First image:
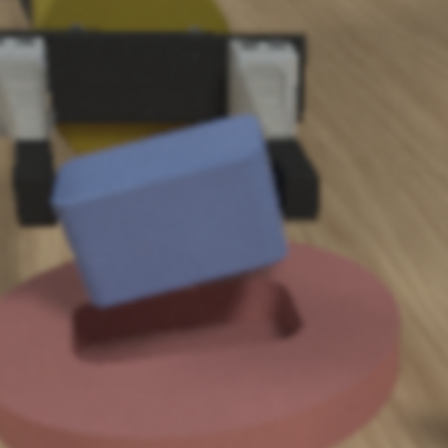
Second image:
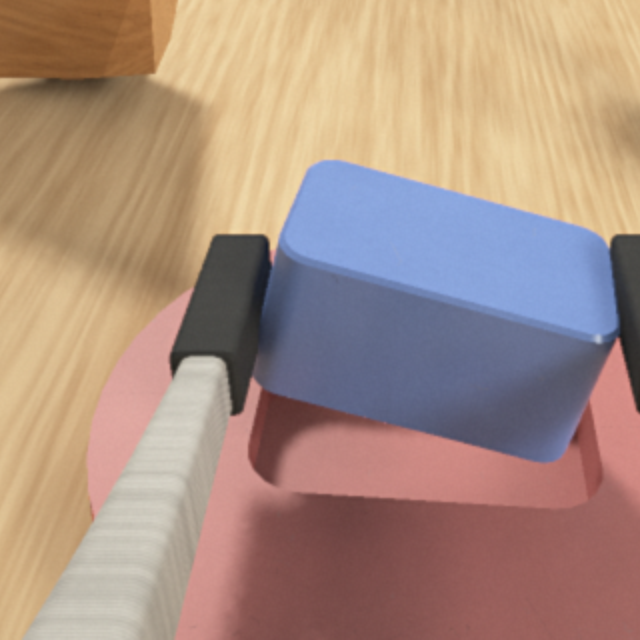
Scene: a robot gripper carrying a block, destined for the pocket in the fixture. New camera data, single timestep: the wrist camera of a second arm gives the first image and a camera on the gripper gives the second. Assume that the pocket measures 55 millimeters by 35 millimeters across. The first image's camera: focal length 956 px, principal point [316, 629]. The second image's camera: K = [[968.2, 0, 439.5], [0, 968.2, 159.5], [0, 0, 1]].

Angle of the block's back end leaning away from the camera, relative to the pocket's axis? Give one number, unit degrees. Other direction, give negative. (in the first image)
0
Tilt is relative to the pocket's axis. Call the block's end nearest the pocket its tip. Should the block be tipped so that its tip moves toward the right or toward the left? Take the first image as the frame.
Its tip should move toward the left.
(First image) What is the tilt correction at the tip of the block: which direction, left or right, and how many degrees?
Left, 10°
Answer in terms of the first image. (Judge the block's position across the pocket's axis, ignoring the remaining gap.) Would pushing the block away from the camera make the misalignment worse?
Yes
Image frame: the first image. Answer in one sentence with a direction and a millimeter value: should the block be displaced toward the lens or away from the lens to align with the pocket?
It should be displaced 3.2 mm toward the lens.
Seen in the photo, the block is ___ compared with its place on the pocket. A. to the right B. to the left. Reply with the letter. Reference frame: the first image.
A
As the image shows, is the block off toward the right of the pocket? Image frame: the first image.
Yes
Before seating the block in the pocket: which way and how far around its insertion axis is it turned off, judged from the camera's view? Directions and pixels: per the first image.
clockwise 5°
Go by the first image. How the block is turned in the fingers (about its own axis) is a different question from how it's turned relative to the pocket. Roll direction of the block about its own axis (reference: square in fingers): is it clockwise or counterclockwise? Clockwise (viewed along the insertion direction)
Clockwise
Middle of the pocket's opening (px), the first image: [185, 319]
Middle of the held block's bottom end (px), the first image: [188, 261]
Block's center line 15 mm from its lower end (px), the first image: [169, 198]
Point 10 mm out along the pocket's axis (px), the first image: [179, 279]
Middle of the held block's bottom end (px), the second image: [415, 367]
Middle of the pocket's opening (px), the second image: [427, 414]
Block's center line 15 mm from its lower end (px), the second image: [440, 291]
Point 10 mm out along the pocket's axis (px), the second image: [432, 367]
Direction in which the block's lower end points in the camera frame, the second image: [-0.26, 0.84, 0.48]
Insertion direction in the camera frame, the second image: [-0.09, 0.86, 0.49]
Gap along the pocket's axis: 12.6 mm
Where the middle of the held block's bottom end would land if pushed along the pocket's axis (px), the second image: [409, 427]
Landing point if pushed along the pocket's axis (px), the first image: [195, 312]
